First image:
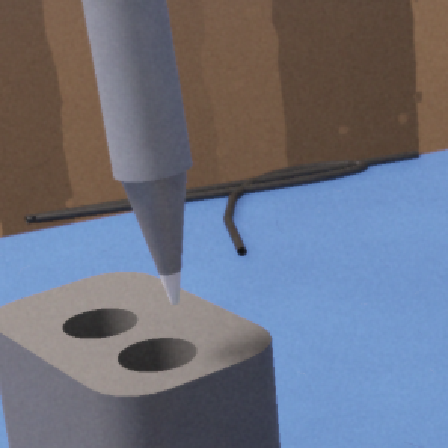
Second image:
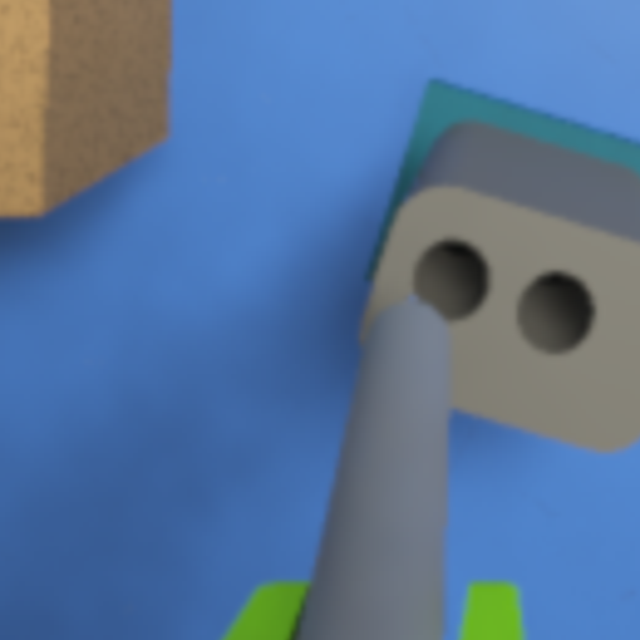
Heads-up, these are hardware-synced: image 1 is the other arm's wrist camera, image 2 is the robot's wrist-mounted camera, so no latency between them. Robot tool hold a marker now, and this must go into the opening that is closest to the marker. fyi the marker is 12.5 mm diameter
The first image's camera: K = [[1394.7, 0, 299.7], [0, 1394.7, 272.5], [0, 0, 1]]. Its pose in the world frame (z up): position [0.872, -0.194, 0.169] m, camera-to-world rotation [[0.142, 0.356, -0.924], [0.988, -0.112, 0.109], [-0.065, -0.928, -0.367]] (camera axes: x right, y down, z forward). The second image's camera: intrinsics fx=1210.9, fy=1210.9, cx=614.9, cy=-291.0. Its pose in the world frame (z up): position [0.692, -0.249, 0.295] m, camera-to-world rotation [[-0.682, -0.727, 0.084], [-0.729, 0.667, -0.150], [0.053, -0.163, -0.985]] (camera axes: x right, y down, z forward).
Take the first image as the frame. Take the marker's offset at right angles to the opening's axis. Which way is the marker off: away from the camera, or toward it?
toward

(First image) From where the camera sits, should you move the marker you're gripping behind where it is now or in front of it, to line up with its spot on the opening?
Behind

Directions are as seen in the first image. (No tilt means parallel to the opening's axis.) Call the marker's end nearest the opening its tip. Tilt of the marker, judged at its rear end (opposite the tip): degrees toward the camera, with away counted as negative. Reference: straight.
-3°

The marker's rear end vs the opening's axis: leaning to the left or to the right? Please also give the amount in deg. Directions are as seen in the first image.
3° left

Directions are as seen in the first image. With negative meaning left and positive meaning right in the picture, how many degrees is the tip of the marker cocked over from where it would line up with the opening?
3°
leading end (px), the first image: [175, 303]
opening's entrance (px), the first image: [157, 354]
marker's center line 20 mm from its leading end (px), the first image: [155, 186]
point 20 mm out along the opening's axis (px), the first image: [144, 243]
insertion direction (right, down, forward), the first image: [0.06, 0.93, 0.37]
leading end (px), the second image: [413, 298]
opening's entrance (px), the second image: [451, 280]
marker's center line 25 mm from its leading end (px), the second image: [406, 352]
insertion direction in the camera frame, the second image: [-0.05, 0.16, 0.99]
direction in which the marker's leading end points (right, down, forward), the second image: [-0.12, 0.17, 0.98]
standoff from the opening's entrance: 10.4 mm
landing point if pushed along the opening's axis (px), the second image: [420, 279]
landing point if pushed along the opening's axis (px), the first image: [181, 361]

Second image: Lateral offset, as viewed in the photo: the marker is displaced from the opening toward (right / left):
Left
